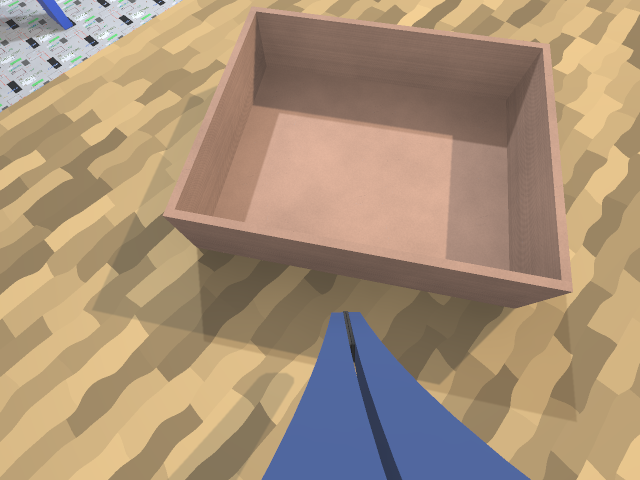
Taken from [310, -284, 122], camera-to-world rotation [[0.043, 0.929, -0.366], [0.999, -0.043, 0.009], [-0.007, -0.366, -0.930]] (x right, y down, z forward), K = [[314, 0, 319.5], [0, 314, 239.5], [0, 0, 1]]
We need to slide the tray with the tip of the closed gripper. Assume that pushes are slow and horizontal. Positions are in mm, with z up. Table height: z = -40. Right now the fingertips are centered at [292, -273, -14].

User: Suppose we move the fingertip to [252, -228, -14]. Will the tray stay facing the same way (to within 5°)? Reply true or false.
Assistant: false

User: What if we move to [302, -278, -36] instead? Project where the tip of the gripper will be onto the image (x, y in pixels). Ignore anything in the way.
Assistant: [333, 345]

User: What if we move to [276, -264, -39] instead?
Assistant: [357, 291]

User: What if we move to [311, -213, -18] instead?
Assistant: [491, 359]

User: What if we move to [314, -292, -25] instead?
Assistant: [304, 374]
